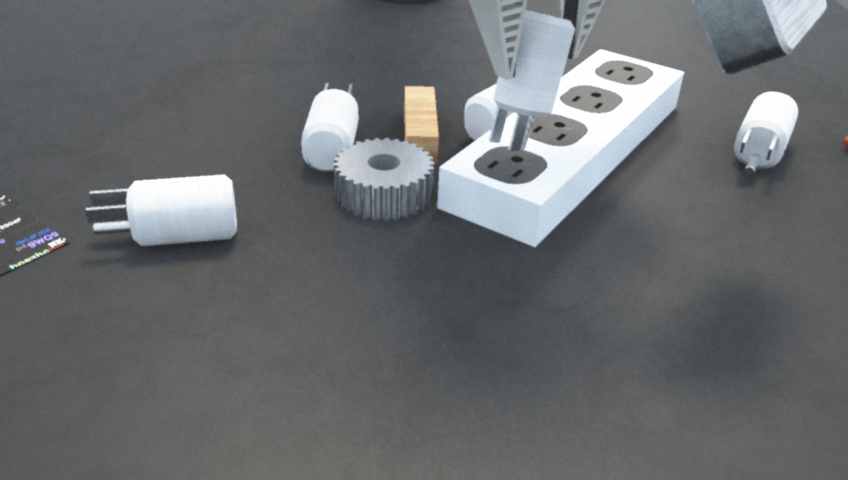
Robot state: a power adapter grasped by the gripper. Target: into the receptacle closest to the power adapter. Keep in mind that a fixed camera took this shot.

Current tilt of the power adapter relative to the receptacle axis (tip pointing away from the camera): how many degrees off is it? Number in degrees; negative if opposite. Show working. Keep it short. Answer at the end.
If it were straight, the power adapter would be seen about 61° from end-on
It's seen about 81° from end-on
Its top leans 81 - 61 = 20° away from the camera, so its tip points toward the camera
Final answer: -20
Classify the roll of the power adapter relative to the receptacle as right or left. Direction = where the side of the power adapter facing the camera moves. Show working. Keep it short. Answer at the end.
Across its tip, its midline runs from [500, 142] to [522, 151]
Matched to the receptacle, that would run from [498, 142] to [525, 151]
So it's rolled about 19° left
Final answer: Left
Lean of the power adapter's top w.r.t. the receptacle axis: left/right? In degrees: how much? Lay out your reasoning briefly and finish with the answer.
Tip at [511, 147]
50 mm back along its center line: [540, 34]
If it were straight, that would be at [523, 40]
The difference has a component of 17.2 px right
At about 2.39 px/mm, that's 17.2 / 2.39 = 7.2 mm
Its top leans asin(7.2 / 50) = 8° that way, so its tip points left
Final answer: Right, 8°
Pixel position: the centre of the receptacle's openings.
[510, 164]
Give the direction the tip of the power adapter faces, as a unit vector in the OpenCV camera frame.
[-0.22, 0.93, 0.29]
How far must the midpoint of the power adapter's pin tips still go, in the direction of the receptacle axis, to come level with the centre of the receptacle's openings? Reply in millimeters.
9.3 mm
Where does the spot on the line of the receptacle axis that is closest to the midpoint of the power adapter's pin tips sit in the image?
[512, 146]
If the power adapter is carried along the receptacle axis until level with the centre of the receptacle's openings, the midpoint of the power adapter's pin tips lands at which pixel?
[509, 165]
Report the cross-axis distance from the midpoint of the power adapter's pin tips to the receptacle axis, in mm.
0.8 mm
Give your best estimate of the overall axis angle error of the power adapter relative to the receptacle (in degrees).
21°
